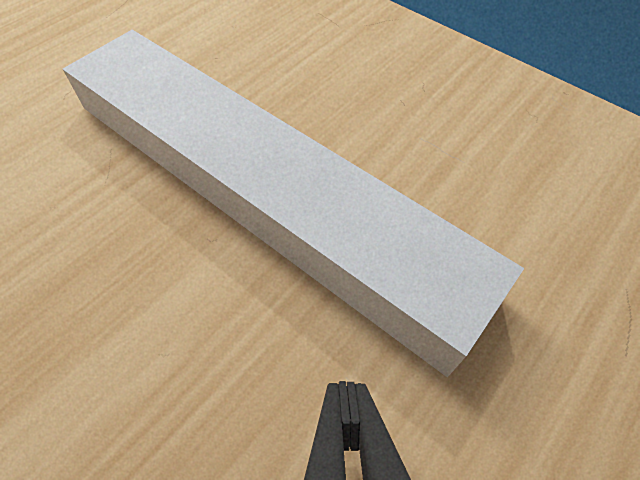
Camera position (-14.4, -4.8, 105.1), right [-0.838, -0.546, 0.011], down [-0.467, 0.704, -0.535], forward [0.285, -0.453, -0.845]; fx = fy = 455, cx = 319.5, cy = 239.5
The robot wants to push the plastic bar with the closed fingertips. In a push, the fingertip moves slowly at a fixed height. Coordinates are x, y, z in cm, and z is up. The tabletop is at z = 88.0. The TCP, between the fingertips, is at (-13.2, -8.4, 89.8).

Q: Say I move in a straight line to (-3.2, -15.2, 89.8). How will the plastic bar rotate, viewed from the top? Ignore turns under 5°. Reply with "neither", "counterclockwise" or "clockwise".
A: neither

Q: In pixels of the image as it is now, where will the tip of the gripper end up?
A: (235, 145)
